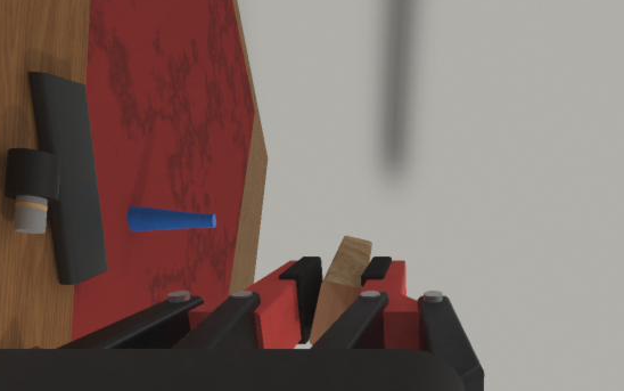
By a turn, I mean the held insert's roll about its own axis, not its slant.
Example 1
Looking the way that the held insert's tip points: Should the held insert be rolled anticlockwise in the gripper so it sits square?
yes
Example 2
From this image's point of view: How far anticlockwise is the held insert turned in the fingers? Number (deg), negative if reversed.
-15.5
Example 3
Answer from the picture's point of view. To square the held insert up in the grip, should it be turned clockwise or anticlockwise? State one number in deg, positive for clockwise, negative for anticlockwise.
-15.5
